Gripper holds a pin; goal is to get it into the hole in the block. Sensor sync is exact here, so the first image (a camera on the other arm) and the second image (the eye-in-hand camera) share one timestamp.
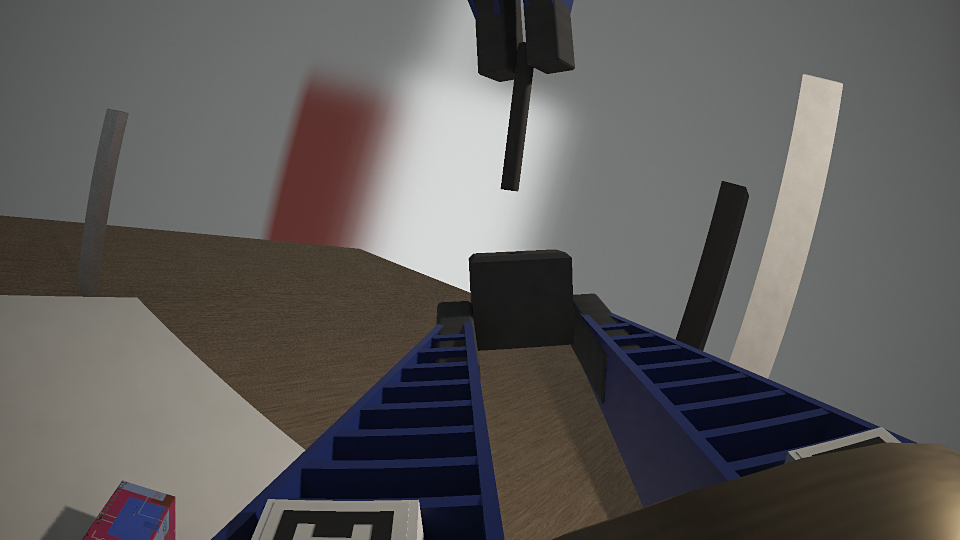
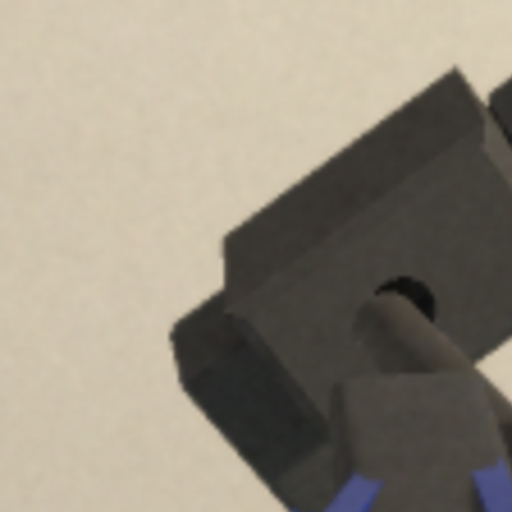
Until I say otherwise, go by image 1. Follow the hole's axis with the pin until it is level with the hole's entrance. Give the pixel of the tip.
(512, 251)

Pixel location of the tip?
(509, 190)

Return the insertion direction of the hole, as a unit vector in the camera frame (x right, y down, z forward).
[0.05, 0.99, 0.10]

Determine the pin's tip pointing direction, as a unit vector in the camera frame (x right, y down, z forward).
[-0.12, 0.98, 0.18]

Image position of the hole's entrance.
(513, 253)

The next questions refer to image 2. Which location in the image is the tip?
(385, 326)

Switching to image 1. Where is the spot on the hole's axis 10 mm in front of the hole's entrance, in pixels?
(511, 215)

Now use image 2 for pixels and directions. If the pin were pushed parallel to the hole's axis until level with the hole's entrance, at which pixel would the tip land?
(370, 262)

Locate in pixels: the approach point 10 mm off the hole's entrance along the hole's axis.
(413, 348)

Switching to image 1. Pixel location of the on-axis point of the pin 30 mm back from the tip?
(522, 81)

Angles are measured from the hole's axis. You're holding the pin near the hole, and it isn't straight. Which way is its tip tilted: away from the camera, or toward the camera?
away

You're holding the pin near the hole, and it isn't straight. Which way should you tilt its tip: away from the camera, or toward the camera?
toward

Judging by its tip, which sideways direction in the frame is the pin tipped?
Left

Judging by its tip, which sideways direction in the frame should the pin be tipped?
Right

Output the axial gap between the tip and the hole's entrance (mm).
16.8 mm

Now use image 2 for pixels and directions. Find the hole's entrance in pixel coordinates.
(403, 309)

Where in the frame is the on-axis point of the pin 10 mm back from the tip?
(423, 365)

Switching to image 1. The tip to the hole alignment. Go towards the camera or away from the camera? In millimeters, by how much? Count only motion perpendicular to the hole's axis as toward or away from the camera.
Towards, 4.7 mm

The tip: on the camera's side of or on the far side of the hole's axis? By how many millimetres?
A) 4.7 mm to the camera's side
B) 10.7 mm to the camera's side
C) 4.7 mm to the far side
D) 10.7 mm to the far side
C

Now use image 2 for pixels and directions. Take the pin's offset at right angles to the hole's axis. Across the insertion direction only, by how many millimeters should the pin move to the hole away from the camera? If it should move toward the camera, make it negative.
+4.4 mm

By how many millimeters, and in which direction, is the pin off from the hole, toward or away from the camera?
4.4 mm toward the camera
